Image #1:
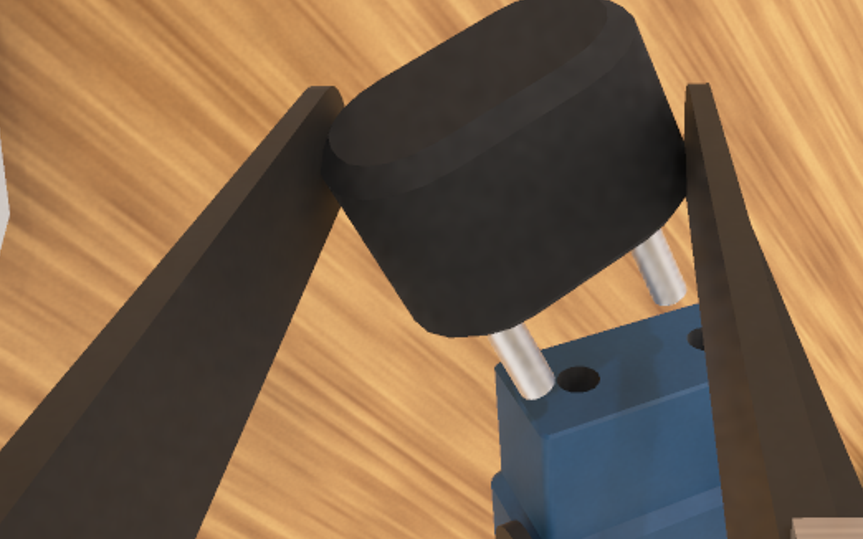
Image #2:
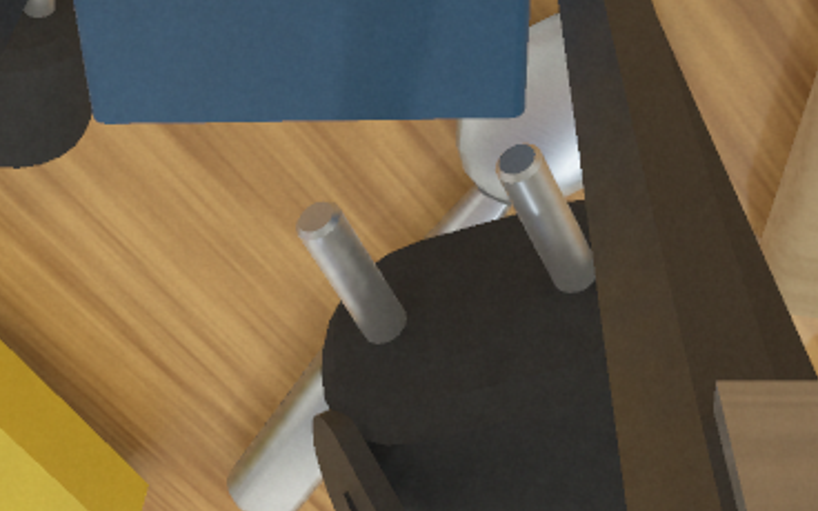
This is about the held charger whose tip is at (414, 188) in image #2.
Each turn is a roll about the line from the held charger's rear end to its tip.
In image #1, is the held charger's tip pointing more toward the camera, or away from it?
away

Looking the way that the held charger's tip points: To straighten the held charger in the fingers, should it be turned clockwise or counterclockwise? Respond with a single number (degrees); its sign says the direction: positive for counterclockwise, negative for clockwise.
-29

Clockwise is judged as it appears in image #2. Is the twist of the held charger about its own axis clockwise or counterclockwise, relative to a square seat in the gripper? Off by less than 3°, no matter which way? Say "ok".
clockwise
